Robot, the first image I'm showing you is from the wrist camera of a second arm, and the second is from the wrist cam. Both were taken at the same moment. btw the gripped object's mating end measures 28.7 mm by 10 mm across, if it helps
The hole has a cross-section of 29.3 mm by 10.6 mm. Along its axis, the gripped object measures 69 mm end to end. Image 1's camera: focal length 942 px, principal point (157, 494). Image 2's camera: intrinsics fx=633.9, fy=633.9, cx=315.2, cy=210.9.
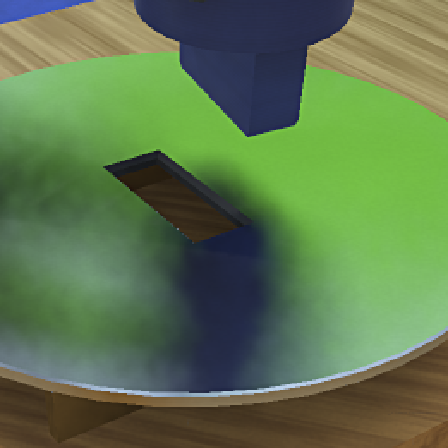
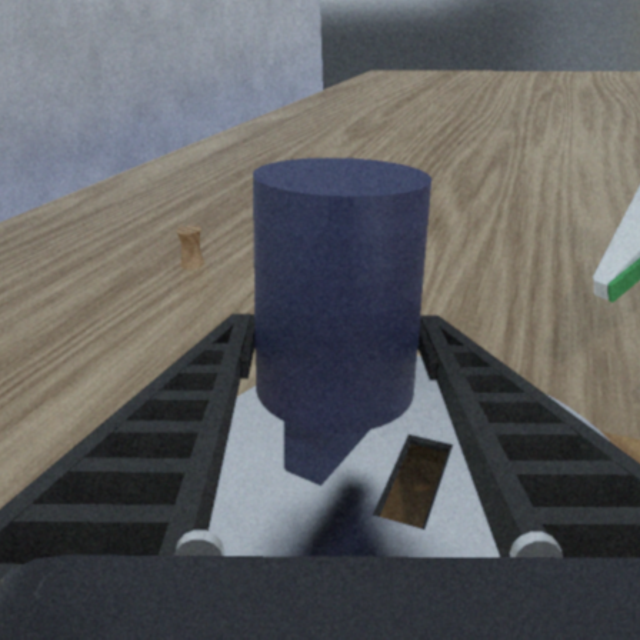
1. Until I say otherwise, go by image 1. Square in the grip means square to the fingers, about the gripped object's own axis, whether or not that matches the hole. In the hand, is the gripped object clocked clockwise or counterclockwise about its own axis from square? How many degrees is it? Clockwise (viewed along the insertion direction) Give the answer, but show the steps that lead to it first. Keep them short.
Across its tip, its midline runs from (213, 100) to (258, 90)
Square in the fingers, that would run from (222, 106) to (249, 84)
So it's rolled about 31° clockwise
Answer: clockwise, 31°

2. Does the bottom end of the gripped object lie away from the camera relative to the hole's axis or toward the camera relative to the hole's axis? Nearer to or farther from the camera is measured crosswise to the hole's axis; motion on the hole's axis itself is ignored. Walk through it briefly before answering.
Image 1: tip at (235, 95), hole at (175, 193)
Image 2: tip at (332, 447), hole at (415, 477)
Let g be the gap along the axis, d the offset away from image 1's camera, and s the offset to the right in image 1
s ≈ 10.5 mm
In image 1 it looks 17.5 mm out along the axis: 0.87 g + 0.49 d - 0.02 s = 17.5
In image 2 it looks 5.2 mm out along the axis: 0.75 g - 0.43 d + 0.5 s = 5.2
Solving: g = 10.2 mm, d = 18.0 mm
Answer: away

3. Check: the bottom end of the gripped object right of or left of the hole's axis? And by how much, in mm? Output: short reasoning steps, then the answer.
Tip at (235, 95), hole at (175, 193)
Gap along the axis ≈ 10.2 mm
Pushed straight in, it lands at (233, 147)
Its miss has a component of 55.8 px right
Scale that way ≈ 5.32 px/mm
Offset = 55.8 / 5.32 = 10.5 mm
Answer: right, 10.5 mm

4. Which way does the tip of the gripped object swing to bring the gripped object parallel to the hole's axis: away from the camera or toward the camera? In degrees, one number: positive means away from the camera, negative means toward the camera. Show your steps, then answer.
Tip at (235, 95)
10 mm back along its center line: (239, 41)
If it were straight, that would be at (239, 40)
The difference has a component of 1.7 px toward the camera
At about 2.25 px/mm, that's 1.7 / 2.25 = 0.8 mm
Its back end leans asin(0.8 / 10) = 5° that way, so its tip points away from the camera
Answer: -5

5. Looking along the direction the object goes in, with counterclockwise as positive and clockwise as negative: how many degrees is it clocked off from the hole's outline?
-8°

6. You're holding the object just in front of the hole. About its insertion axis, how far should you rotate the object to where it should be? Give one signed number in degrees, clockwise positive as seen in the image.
-8°

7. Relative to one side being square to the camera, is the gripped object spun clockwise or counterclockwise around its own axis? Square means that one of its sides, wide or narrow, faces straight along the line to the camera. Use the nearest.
counterclockwise
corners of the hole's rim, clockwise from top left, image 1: (110, 167), (157, 153), (246, 221), (196, 238)
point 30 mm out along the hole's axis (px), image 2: (417, 374)
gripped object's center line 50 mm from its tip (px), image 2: (339, 256)
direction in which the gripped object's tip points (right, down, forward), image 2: [-0.02, 0.96, 0.27]
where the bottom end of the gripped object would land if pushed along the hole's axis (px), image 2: (333, 480)

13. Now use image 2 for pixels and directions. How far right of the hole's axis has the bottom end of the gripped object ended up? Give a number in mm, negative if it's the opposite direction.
-20.6

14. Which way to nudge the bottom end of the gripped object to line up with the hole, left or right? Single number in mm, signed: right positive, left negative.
20.6

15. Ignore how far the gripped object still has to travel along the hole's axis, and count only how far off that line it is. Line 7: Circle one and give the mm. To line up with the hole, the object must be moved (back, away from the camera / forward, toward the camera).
Back, away from the camera, 2.1 mm

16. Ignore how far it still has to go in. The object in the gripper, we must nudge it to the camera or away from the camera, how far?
Away from the camera, 2.1 mm.
